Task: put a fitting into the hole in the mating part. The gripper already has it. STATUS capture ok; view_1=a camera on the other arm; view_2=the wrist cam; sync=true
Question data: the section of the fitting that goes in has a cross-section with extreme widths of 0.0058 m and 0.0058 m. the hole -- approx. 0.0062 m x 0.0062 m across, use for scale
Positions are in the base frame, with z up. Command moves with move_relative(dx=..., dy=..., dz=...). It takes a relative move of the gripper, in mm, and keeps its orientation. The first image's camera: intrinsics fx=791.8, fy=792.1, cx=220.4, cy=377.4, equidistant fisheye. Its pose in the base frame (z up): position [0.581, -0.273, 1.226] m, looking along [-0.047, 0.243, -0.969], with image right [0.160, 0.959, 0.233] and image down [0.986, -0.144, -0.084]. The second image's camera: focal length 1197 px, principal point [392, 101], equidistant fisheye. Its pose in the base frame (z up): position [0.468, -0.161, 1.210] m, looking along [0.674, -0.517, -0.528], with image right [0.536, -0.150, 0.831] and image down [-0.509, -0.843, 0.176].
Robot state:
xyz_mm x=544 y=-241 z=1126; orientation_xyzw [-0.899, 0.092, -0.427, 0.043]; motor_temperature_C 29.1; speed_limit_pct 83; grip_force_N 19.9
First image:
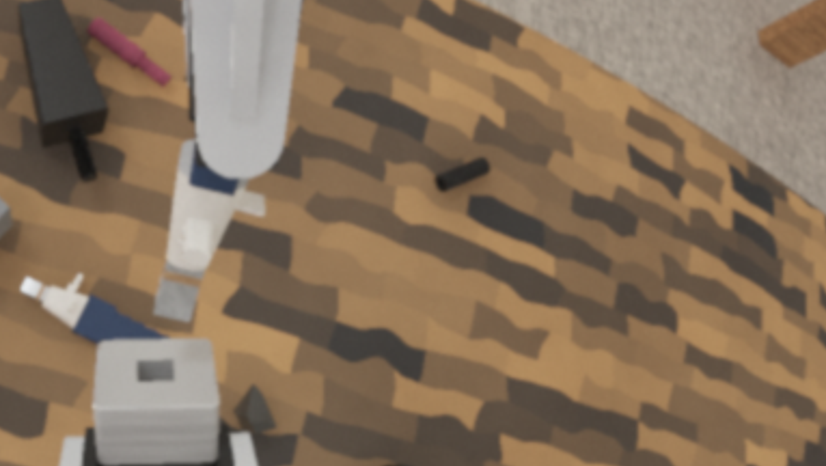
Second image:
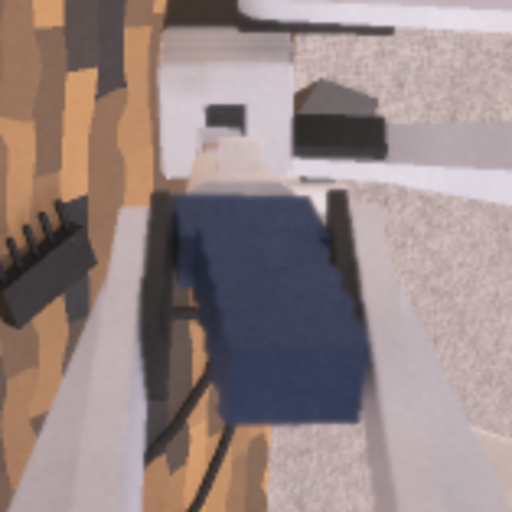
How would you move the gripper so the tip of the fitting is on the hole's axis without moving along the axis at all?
move_relative(dx=0, dy=-3, dz=0)
